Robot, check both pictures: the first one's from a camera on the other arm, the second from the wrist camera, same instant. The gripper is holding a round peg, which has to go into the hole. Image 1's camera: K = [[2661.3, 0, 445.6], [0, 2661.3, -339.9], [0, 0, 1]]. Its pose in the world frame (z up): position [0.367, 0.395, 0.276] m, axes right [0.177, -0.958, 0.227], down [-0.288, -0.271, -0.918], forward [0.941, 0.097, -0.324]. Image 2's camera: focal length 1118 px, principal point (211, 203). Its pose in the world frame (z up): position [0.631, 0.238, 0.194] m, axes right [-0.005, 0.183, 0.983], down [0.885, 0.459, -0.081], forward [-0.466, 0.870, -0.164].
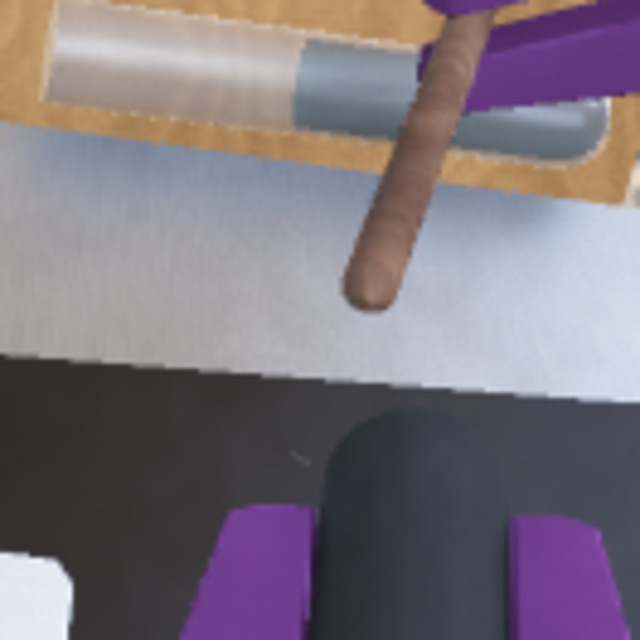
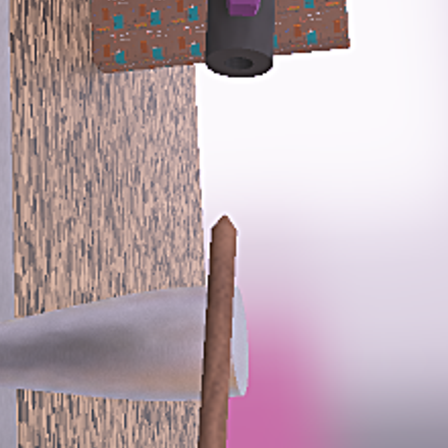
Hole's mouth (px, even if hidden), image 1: (414, 489)
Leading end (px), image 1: (363, 303)
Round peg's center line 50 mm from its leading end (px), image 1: (457, 52)
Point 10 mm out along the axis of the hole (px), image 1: (418, 409)
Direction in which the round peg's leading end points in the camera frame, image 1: [-0.15, 0.24, -0.96]
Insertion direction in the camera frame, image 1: [-0.01, 0.26, -0.96]
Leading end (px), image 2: (224, 216)
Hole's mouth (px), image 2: (238, 63)
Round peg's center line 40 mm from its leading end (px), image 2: (212, 445)
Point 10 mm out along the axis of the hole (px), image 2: (236, 115)
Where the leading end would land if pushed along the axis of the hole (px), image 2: (230, 74)
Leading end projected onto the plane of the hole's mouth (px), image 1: (345, 504)
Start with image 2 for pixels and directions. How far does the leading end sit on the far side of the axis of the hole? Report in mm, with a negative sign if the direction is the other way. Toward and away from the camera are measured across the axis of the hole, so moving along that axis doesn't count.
4.5
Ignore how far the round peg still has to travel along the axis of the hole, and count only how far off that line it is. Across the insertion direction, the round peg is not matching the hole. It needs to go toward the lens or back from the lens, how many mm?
Toward the lens, 4.5 mm.
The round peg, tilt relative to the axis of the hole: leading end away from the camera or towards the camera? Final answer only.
Away
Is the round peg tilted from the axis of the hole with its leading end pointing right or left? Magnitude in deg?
Right, 1 degree
